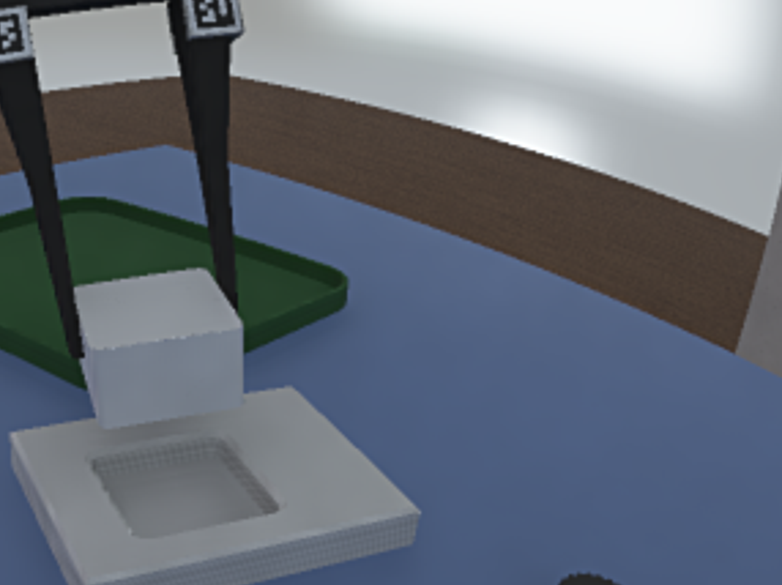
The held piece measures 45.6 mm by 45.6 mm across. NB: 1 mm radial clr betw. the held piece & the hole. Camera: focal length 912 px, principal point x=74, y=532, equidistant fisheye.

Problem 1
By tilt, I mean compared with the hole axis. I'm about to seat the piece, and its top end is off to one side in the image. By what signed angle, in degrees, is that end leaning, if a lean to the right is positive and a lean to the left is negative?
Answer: -5.2°

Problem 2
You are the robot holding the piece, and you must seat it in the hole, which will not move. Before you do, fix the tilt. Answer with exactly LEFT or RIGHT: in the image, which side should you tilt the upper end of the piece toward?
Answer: RIGHT

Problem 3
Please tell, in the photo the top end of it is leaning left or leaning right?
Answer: left

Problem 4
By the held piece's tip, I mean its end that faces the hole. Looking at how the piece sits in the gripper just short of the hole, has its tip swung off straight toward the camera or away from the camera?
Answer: Its tip has swung 3.8° away from the camera.

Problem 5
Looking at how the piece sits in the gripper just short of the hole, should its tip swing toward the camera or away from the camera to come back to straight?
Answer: Its tip should swing 3.8° toward the camera.

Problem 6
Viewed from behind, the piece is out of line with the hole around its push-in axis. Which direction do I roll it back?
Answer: Counterclockwise

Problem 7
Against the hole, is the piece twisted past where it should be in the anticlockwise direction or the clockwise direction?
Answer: clockwise

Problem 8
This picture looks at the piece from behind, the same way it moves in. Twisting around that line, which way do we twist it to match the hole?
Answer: Counterclockwise.

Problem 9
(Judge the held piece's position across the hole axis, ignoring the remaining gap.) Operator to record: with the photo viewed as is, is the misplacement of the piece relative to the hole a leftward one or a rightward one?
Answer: Leftward

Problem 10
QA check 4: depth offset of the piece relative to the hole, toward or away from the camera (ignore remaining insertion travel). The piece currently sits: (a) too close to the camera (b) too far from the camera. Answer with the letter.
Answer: b

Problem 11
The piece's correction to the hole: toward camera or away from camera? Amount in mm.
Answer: Toward camera, 23 mm.

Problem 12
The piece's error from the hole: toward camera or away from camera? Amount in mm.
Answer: Away from camera, 23 mm.
